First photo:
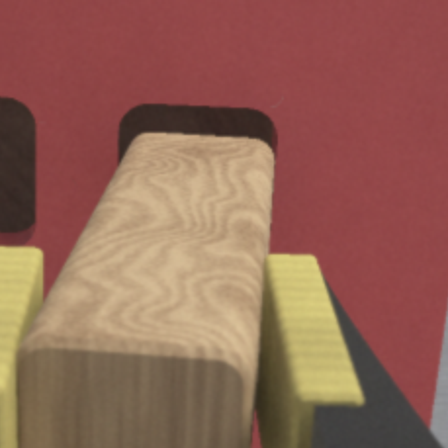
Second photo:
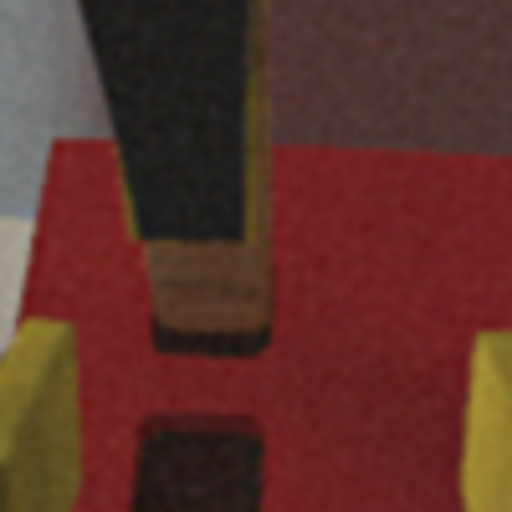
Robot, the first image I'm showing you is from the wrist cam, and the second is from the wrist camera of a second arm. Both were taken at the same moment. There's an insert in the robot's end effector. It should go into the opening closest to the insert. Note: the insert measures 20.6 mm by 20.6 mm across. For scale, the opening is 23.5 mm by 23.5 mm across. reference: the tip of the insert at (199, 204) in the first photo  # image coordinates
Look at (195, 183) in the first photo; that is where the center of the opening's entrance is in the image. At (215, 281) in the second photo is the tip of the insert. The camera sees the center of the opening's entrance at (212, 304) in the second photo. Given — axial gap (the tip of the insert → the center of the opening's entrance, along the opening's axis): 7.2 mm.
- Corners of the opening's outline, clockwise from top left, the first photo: (118, 101), (280, 109), (268, 260), (114, 254)
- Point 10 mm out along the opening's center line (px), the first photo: (196, 204)
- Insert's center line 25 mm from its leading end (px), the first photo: (182, 265)
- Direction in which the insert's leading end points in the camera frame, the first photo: [0.08, -0.37, 0.93]
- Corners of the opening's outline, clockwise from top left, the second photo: (157, 252), (276, 256), (270, 359), (145, 354)
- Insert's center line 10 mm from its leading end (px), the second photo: (213, 256)
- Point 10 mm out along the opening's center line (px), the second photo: (209, 275)
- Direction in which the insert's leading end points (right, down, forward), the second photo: [-0.03, 0.40, 0.92]
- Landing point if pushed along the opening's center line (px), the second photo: (217, 302)
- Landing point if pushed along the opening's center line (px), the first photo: (198, 189)

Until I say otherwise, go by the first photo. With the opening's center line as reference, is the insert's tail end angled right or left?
Left

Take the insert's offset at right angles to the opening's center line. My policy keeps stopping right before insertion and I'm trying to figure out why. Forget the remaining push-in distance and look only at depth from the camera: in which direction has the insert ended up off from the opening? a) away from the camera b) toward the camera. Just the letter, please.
a

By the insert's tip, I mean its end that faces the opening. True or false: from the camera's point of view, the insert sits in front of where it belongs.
False

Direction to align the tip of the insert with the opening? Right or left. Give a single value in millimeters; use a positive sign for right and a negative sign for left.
-0.4

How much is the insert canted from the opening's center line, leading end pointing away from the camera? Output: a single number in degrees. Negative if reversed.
1

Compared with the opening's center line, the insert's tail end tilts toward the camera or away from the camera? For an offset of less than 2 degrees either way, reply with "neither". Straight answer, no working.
neither
